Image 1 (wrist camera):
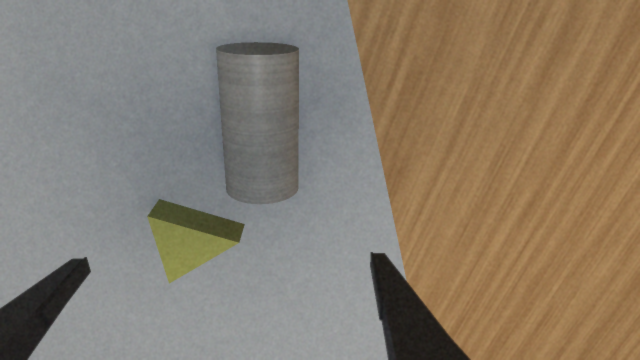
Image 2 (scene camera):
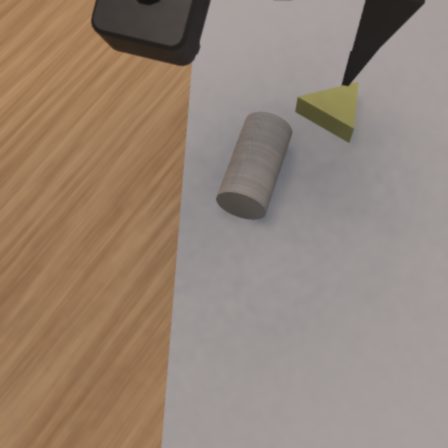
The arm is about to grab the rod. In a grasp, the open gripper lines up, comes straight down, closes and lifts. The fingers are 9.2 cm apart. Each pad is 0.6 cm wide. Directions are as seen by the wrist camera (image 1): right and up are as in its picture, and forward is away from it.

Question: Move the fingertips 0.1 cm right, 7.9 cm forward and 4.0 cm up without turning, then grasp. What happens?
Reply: It's held firmly, and lifts cleanly.

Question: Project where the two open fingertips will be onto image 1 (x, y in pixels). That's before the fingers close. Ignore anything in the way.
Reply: [170, 156] and [353, 152]

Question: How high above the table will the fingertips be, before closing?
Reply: 2.3 cm

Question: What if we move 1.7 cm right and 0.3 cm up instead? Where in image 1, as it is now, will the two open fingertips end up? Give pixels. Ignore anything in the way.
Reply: [139, 255] and [421, 250]

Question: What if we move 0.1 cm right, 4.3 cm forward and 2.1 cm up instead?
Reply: [145, 195] and [362, 191]

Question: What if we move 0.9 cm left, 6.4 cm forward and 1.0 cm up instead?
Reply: [140, 218] and [335, 214]

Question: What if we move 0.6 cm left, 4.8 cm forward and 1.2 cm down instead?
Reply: [132, 270] and [344, 266]

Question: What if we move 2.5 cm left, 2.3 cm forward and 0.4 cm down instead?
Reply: [55, 264] and [298, 259]

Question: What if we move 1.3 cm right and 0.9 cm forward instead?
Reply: [140, 259] and [406, 254]

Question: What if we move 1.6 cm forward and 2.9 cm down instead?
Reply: [111, 335] and [365, 331]
